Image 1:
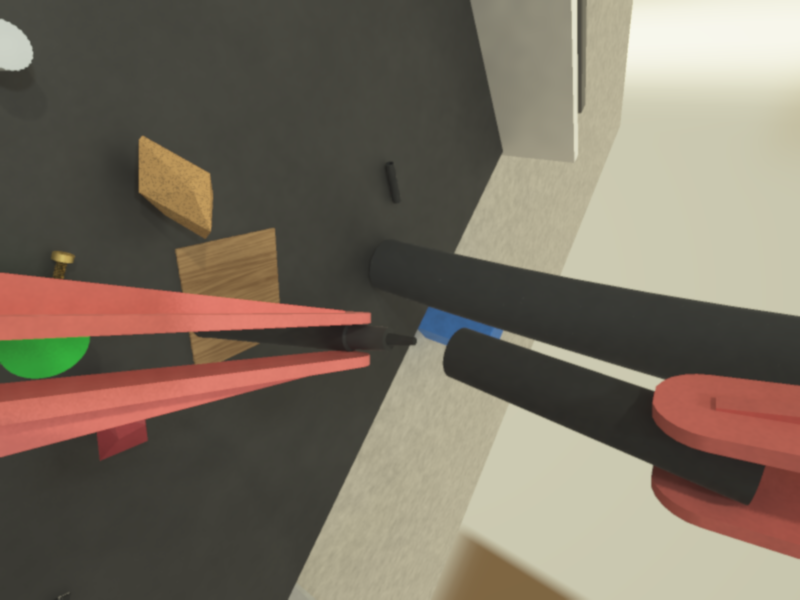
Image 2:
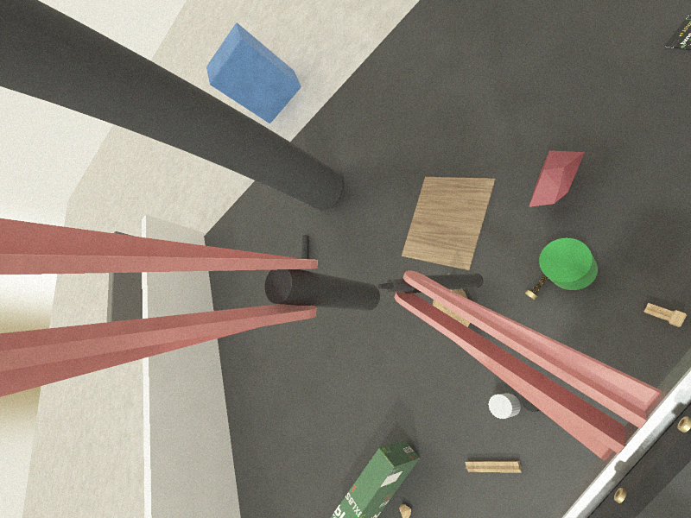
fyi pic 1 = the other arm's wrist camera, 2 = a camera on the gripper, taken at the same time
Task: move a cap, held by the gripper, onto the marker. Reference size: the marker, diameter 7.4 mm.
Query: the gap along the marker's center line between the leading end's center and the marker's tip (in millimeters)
15.9
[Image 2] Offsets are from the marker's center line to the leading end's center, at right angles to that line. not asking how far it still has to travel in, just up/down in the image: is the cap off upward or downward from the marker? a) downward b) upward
a
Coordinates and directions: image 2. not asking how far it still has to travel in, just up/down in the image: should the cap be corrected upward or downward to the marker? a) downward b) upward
b
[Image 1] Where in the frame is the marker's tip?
(415, 341)
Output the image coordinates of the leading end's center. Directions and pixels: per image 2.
(368, 297)
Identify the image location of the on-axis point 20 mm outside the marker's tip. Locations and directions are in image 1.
(486, 346)
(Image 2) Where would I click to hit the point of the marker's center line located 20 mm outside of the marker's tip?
(349, 288)
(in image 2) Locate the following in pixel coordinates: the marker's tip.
(379, 286)
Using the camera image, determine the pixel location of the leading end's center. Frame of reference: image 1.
(456, 351)
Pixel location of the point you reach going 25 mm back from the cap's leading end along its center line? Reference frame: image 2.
(334, 292)
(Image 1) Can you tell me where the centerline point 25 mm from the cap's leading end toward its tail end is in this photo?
(564, 393)
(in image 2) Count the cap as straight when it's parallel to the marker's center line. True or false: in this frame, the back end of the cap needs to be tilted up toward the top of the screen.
False
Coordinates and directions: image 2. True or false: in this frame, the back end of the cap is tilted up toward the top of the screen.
True
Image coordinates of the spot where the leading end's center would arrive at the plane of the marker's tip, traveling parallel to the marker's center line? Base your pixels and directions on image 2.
(392, 294)
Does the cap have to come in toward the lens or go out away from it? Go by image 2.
out
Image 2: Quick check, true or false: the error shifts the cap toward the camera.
True
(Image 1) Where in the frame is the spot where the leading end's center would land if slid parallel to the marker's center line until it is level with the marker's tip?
(398, 346)
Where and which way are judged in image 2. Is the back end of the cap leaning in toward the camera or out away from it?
toward
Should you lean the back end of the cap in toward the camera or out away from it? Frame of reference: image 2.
away
